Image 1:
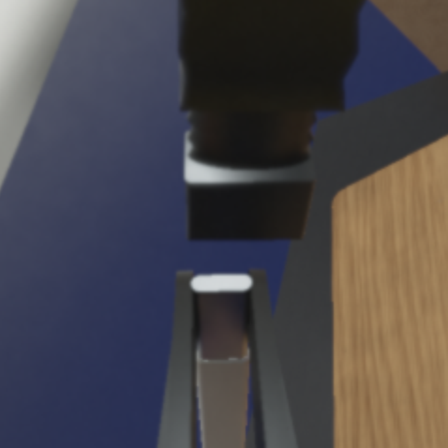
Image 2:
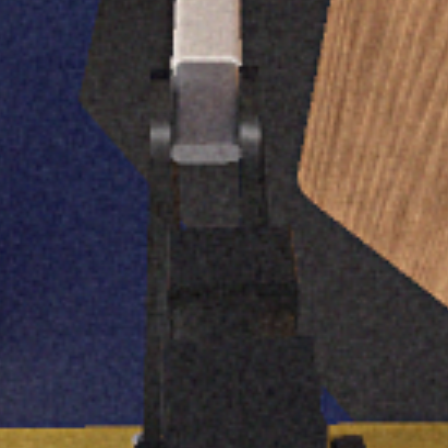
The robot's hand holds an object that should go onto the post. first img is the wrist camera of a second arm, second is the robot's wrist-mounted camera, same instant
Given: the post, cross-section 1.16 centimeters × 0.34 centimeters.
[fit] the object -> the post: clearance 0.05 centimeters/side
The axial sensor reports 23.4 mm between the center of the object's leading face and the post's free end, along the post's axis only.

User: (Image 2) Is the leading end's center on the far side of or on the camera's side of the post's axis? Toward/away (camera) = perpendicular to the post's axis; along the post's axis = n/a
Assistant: far side
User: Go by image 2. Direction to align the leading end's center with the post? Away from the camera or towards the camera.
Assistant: towards
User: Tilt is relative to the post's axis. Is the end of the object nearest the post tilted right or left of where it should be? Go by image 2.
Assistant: left
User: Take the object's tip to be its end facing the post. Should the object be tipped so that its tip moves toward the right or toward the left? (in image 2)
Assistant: Its tip should move toward the right.
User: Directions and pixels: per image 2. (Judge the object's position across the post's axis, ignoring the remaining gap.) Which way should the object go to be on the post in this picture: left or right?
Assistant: left
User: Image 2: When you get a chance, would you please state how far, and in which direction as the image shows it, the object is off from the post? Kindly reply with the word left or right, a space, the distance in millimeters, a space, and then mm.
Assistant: right 3.8 mm
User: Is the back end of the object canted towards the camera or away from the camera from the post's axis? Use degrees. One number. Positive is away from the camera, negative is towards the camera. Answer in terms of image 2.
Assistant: 1
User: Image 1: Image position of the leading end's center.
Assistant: (243, 216)
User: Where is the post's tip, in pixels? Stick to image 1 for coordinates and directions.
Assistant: (221, 282)
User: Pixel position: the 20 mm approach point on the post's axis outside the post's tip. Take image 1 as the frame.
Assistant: (220, 215)
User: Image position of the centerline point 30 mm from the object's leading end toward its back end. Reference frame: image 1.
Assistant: (257, 62)
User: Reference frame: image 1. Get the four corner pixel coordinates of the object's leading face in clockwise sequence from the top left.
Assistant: (186, 193), (296, 192), (303, 241), (186, 242)
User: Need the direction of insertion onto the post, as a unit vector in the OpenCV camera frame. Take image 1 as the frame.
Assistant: [0.00, 0.61, 0.79]
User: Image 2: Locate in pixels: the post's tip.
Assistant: (205, 153)
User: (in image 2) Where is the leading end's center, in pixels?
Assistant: (229, 254)
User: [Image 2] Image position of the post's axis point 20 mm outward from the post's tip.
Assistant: (204, 223)
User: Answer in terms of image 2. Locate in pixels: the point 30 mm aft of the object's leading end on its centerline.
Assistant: (239, 391)
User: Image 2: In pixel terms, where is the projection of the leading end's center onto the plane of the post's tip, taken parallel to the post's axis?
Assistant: (228, 170)
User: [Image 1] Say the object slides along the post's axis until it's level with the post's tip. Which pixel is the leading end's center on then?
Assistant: (241, 296)
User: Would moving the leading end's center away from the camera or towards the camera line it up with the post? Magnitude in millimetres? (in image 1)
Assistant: away, 3.1 mm
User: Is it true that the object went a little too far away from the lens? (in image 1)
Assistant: No
